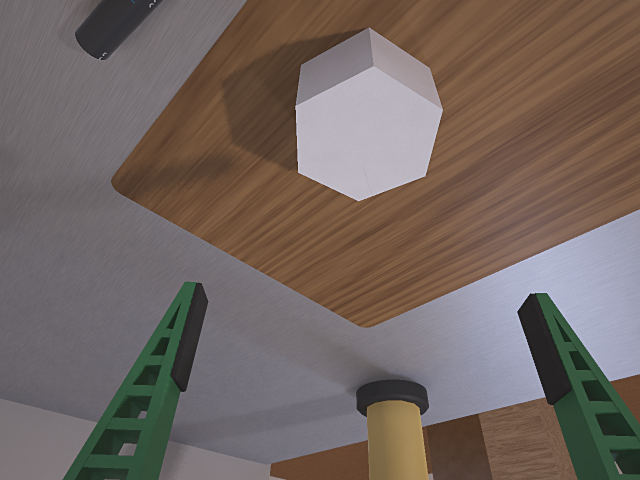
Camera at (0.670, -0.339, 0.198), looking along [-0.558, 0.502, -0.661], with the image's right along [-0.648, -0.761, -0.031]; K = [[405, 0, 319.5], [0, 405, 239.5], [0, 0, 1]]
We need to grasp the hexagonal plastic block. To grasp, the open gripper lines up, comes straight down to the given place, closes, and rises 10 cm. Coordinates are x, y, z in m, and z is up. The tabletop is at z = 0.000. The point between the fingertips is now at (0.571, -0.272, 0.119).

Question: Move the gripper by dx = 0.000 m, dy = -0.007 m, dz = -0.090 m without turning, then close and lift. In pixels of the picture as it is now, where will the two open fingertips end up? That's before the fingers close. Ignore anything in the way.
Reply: (254, 132) and (481, 138)

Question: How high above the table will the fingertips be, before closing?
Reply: 0.029 m

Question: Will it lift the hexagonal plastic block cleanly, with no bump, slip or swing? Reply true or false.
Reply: true

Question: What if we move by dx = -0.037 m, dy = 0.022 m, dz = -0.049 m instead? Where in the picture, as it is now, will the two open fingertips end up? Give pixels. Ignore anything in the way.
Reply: (258, 259) and (476, 266)

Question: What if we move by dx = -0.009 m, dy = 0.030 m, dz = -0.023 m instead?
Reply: (190, 280) and (443, 288)
